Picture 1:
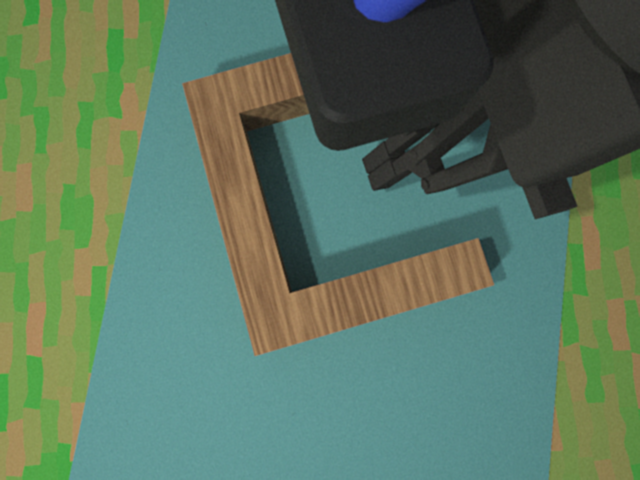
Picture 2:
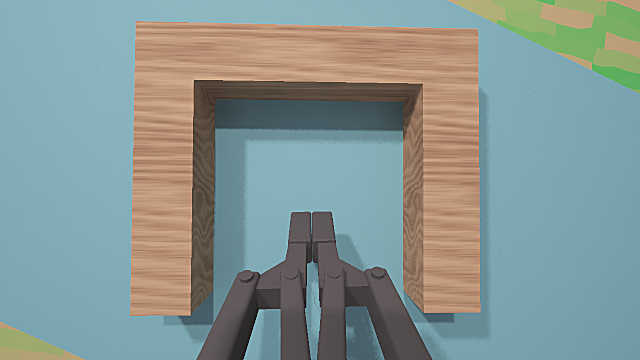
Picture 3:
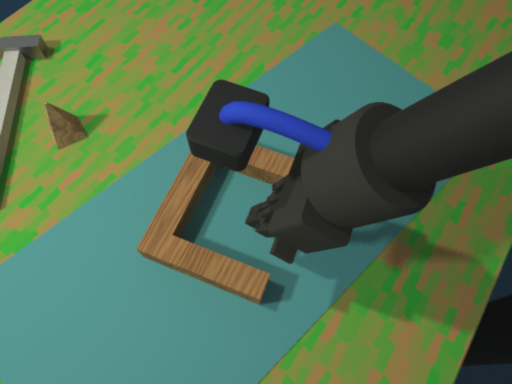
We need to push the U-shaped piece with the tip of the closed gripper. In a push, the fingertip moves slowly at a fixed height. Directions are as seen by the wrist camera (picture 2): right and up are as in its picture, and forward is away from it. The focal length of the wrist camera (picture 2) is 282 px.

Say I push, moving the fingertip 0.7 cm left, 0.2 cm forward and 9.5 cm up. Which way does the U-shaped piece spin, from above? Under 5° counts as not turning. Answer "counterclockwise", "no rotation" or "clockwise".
no rotation
